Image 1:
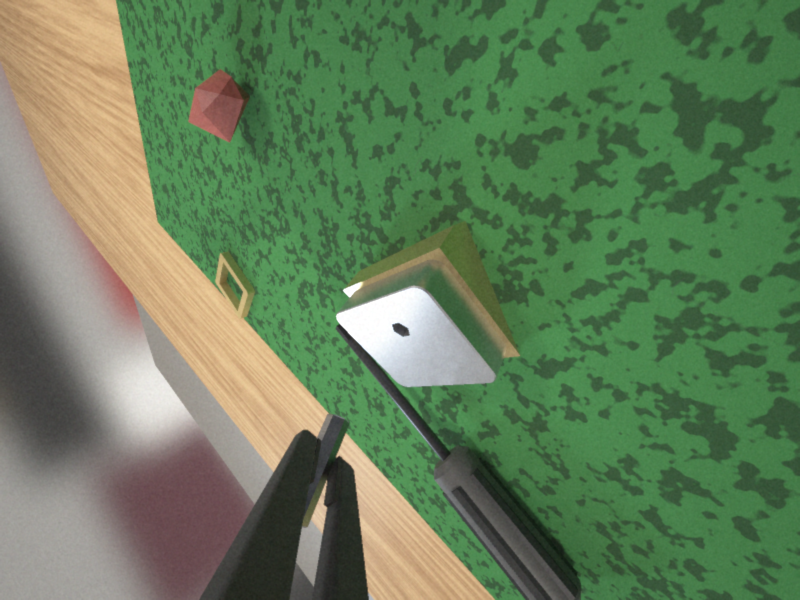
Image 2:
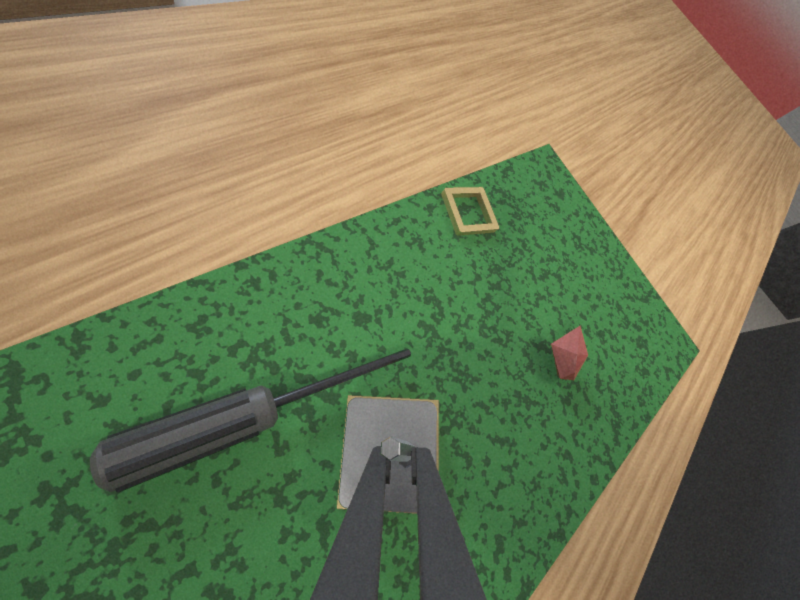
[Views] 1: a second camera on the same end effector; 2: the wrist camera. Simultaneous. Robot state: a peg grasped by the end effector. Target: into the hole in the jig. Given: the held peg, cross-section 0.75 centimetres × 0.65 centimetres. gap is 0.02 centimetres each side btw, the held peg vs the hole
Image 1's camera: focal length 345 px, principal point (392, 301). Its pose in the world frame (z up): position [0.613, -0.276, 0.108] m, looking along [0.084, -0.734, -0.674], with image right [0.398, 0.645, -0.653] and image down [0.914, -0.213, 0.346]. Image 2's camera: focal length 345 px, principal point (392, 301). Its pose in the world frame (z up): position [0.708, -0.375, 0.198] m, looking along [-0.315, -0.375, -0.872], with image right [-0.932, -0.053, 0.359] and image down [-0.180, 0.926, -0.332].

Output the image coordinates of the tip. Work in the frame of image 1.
(338, 417)

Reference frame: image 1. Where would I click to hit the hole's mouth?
(400, 329)

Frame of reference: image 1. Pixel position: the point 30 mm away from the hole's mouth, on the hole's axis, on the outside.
(357, 400)

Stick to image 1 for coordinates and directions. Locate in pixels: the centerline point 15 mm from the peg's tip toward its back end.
(317, 468)

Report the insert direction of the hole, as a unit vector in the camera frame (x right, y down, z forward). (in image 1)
[0.45, -0.67, 0.59]

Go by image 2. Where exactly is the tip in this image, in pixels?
(407, 451)

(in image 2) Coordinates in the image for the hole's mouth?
(406, 459)

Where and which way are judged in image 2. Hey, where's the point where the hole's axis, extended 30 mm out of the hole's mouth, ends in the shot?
(407, 463)

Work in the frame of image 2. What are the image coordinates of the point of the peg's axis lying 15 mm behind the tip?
(399, 449)

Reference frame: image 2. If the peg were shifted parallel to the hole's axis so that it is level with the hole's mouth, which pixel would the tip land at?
(406, 449)

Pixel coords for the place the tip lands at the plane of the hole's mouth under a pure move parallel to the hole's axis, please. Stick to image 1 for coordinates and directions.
(392, 332)

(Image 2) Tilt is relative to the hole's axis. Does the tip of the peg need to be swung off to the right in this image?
No.

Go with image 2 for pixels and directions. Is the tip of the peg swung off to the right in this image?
Yes.

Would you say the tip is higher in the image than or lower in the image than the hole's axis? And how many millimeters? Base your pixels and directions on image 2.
4.8 mm higher

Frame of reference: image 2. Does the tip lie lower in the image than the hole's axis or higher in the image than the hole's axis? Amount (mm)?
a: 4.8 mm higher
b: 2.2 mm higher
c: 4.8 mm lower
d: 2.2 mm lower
a

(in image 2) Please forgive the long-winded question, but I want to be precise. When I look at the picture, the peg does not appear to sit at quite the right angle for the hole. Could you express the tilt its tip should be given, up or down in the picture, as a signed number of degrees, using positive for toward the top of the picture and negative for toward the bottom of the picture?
+3°

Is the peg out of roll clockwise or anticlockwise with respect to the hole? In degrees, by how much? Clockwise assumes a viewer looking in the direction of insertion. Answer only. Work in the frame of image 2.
1° anticlockwise

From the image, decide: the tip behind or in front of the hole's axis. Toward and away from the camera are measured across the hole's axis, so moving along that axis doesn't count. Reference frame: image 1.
Behind

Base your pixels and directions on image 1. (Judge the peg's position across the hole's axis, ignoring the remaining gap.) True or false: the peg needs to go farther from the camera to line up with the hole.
False
